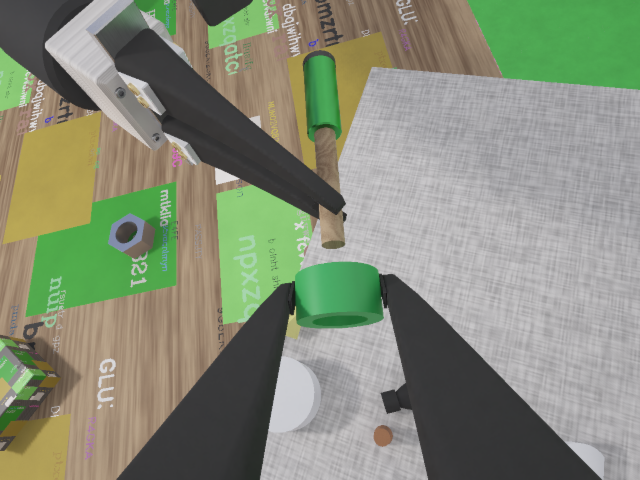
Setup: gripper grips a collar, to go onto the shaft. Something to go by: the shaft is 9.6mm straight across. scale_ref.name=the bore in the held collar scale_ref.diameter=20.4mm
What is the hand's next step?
It's lined up and straight, so guide it straight on.
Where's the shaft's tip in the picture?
(333, 244)
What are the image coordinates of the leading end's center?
(336, 275)
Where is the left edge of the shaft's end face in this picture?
(321, 245)
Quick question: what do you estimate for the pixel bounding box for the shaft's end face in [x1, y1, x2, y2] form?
[321, 240, 345, 249]
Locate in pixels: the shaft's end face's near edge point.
(333, 240)
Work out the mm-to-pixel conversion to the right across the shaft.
2.5
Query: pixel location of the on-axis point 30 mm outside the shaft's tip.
(339, 319)
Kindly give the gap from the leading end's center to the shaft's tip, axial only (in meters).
0.0136
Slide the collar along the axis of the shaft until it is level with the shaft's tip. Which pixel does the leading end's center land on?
(333, 242)
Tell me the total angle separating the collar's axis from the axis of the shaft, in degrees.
0
